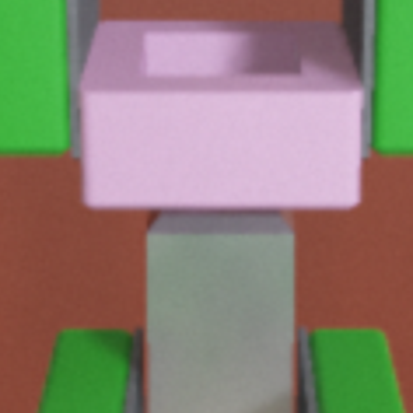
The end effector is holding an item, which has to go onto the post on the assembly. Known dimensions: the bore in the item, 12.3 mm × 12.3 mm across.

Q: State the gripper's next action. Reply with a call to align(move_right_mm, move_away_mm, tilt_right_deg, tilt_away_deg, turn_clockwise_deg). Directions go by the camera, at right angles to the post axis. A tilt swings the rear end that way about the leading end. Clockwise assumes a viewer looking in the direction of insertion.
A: align(0.0, 0.0, 0, 0, 0)
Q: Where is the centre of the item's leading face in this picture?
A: [220, 162]
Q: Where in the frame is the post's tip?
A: [220, 194]
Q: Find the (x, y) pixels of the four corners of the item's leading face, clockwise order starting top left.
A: [101, 122], [339, 122], [359, 209], [81, 209]
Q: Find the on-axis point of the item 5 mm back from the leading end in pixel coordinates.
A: [220, 103]
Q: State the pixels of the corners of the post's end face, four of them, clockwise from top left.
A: [164, 174], [276, 174], [280, 215], [160, 215]
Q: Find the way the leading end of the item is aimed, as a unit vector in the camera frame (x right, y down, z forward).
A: [0.00, 0.95, 0.32]
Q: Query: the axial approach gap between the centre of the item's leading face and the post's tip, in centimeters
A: 0.3
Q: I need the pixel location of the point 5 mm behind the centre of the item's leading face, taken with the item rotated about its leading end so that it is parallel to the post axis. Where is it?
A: [220, 103]
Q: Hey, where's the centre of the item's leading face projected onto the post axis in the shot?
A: [220, 162]
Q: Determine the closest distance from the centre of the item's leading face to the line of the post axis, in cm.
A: 0.0
